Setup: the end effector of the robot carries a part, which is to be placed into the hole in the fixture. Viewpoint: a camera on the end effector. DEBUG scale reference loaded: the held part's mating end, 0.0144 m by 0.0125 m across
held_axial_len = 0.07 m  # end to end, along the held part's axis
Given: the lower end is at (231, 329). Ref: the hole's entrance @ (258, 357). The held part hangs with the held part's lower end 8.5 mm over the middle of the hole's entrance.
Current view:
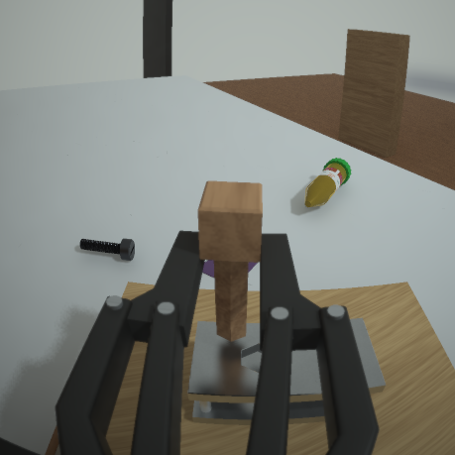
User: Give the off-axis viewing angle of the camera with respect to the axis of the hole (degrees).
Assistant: 35

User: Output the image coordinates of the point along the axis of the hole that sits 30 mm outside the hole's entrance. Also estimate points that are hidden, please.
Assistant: (261, 314)

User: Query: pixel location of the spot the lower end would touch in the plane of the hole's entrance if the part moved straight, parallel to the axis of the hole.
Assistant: (231, 340)

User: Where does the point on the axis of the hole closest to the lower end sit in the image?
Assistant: (259, 346)

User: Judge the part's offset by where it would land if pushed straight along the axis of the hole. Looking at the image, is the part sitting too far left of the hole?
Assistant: Yes

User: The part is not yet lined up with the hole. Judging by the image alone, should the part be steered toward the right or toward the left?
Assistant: Toward the right

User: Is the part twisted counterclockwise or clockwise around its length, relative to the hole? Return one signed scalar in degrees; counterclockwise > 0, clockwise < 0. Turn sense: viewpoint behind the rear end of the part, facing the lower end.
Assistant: -2

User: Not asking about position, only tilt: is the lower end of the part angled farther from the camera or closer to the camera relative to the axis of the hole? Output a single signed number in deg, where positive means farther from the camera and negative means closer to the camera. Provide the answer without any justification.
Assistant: 0

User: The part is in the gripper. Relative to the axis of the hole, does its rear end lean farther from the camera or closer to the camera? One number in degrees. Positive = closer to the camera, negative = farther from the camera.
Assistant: 0

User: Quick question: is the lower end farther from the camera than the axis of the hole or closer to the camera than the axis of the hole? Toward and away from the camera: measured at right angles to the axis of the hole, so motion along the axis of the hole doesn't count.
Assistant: Farther

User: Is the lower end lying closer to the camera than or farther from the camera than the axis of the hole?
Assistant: Farther
